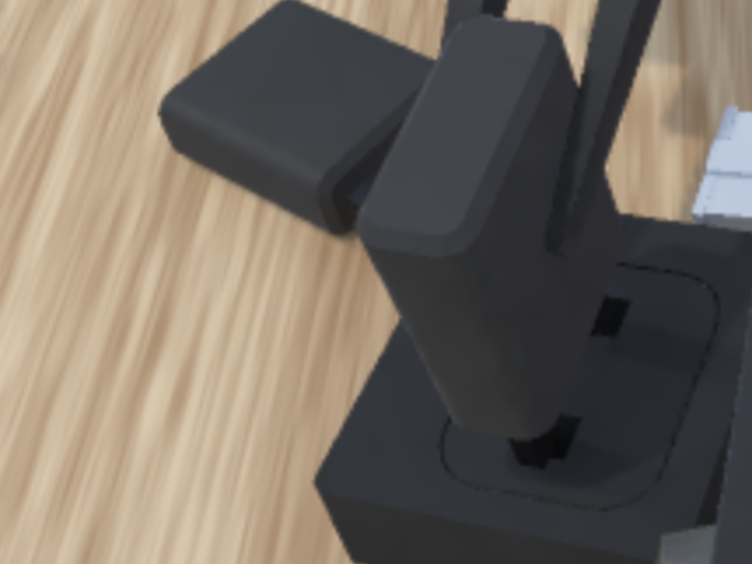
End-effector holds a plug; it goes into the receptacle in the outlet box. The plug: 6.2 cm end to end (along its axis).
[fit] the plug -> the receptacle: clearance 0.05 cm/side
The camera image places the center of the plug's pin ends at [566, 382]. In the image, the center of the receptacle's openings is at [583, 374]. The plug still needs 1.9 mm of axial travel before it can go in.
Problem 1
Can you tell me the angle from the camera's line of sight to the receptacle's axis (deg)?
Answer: 39 degrees
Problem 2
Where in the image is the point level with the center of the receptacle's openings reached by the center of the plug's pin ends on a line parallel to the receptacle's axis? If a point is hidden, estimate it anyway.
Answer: [568, 389]
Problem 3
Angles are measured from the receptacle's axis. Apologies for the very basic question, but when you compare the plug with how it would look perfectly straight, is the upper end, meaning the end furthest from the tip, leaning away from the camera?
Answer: No
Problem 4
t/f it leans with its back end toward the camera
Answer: true
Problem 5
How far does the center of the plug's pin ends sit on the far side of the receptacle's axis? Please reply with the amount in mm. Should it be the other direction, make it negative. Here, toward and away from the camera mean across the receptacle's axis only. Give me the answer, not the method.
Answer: -1.8
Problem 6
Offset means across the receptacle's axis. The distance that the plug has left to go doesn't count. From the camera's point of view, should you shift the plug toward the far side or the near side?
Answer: The far side
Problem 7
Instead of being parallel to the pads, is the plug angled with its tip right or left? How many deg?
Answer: Left, 1 degree
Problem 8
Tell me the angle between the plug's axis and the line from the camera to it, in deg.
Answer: 33 degrees
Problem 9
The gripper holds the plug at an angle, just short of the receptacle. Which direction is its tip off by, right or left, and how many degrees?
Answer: Right, 3 degrees
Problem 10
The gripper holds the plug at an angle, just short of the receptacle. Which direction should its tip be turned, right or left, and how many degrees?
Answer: Left, 3 degrees
